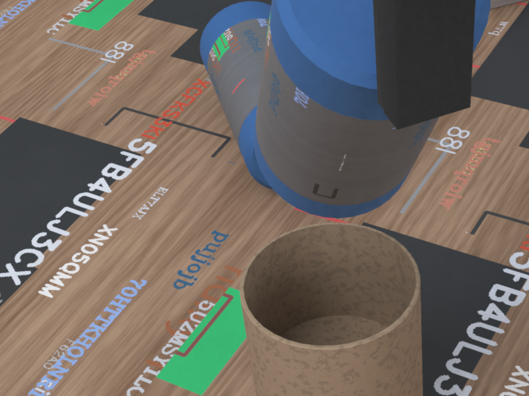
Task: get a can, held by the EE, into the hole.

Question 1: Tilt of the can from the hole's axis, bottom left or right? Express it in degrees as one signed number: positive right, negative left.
-8

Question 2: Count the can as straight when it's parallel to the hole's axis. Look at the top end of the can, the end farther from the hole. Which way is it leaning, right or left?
Right

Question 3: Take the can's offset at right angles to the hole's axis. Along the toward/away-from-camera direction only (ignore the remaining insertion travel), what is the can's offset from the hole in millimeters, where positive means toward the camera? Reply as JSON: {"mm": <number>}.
{"mm": 6}

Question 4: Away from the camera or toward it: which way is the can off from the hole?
toward

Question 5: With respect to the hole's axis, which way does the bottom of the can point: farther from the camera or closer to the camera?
farther

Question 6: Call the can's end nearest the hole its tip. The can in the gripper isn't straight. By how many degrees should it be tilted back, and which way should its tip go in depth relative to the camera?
33°, tip toward the camera

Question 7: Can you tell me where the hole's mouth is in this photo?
[329, 281]

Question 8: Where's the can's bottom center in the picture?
[333, 143]

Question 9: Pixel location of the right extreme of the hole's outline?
[415, 274]

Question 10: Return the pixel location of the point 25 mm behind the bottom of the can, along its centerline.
[345, 105]

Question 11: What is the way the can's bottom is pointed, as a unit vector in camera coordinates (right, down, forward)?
[-0.07, 0.30, 0.95]

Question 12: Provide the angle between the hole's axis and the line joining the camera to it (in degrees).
46

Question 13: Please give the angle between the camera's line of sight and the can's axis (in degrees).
21

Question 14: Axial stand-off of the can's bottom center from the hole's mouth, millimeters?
53 mm

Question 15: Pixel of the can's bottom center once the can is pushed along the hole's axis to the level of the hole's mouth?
[345, 294]

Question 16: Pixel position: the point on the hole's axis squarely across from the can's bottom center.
[315, 131]
